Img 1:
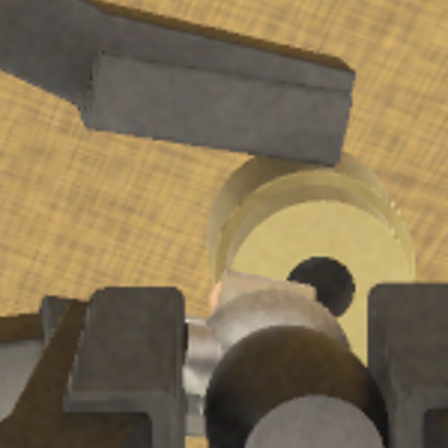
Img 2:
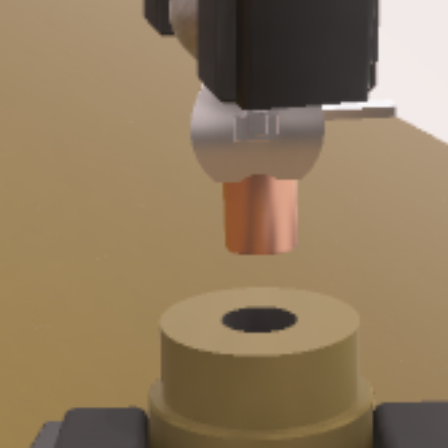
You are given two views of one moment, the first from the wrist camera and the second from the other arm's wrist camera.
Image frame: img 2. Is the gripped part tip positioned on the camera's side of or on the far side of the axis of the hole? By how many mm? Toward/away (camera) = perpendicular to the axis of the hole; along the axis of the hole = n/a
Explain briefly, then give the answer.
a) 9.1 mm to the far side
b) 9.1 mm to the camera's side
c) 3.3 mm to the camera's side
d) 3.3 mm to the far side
Img 2: leading end at [261, 247], hole at [259, 319]
Img 1: leading end at [241, 302], hole at [319, 289]
Let g be the gap along the axis, d the offset away from img 2's camera, and s the offset to the right in img 2
s ≈ 0.3 mm
In img 2 it looks 6.6 mm out along the axis: 0.94 g + 0.34 d = 6.6
In img 1 it looks -8.0 mm across the axis (right is positive): 0.86 d - 0.52 s = -8.0
Solving: g = 10.3 mm, d = -9.1 mm
=> b
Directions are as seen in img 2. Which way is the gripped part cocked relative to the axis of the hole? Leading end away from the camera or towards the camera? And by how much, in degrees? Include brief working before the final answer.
If it were straight, the gripped part would be seen about 73° from end-on
It's seen about 77° from end-on
Its rear end leans 77 - 73 = 4° away from the camera, so its leading end points towards the camera
=> towards, 4 deg
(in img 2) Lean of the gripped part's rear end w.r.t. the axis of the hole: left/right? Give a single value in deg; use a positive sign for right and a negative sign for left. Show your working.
Leading end at [261, 247]
10 mm back along its center line: [258, 137]
If it were straight, that would be at [260, 138]
The difference has a component of 2.7 px left
At about 11.33 px/mm, that's 2.7 / 11.33 = 0.2 mm
Its rear end leans asin(0.2 / 10) = 1° that way, so its leading end points right
=> -1
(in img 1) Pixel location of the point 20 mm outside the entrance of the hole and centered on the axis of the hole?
[339, 348]
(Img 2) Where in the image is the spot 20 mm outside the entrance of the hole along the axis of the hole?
[257, 119]
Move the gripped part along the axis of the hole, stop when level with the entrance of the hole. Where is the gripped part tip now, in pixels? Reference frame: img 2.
[262, 353]
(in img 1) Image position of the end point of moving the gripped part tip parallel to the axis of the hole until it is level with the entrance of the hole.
[236, 275]
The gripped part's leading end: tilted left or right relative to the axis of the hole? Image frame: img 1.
left
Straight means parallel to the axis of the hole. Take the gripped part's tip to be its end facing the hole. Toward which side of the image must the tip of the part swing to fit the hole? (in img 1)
Right
